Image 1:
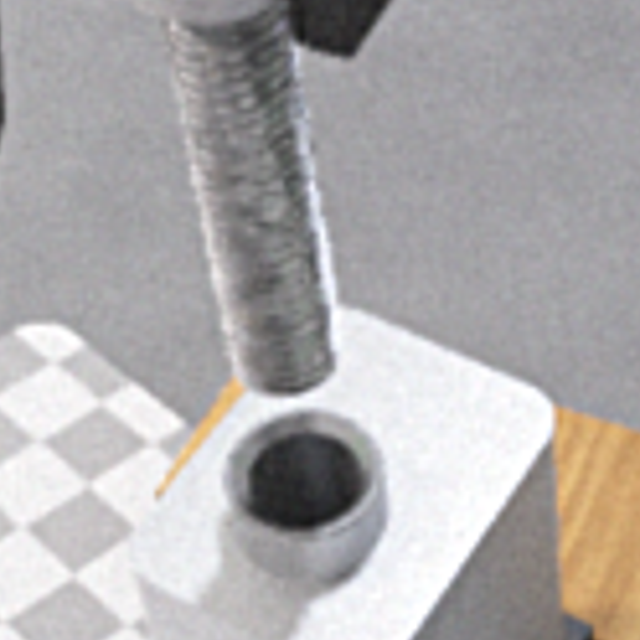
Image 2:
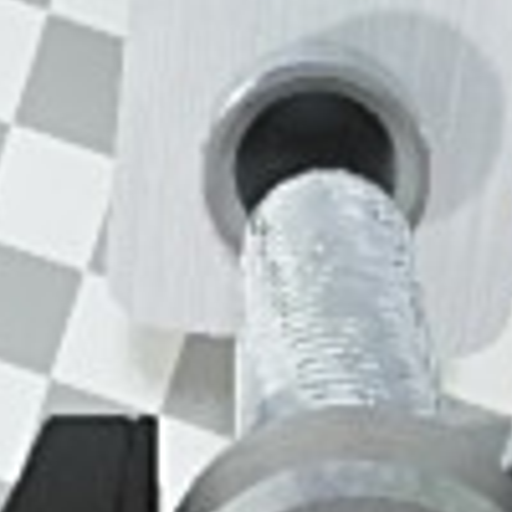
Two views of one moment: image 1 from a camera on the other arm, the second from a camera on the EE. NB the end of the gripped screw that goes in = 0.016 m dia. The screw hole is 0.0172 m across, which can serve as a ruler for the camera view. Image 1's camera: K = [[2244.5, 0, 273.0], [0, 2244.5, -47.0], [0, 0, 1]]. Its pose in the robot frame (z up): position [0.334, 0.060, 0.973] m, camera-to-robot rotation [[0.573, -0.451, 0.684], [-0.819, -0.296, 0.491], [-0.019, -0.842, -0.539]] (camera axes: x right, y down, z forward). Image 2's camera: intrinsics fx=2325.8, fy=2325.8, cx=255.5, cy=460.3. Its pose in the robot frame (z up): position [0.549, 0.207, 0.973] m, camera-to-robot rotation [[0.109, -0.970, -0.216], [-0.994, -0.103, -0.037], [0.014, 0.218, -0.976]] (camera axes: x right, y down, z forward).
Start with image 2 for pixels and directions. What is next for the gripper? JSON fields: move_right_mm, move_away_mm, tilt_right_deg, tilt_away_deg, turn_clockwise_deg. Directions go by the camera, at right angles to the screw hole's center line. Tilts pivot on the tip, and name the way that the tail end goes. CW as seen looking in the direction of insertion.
{"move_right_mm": -0.5, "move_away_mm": 0.0, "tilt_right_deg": 0, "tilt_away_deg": 0, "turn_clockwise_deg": 0}
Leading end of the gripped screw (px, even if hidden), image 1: [286, 356]
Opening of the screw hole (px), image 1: [303, 471]
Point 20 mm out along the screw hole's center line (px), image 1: [288, 385]
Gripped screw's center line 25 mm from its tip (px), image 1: [264, 233]
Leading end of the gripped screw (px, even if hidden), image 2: [326, 250]
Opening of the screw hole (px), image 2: [316, 175]
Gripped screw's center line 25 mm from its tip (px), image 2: [333, 337]
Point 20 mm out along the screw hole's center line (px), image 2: [320, 230]
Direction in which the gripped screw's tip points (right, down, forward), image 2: [0.01, -0.37, 0.93]
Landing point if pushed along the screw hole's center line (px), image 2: [320, 175]
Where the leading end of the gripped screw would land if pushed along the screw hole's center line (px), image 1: [306, 472]
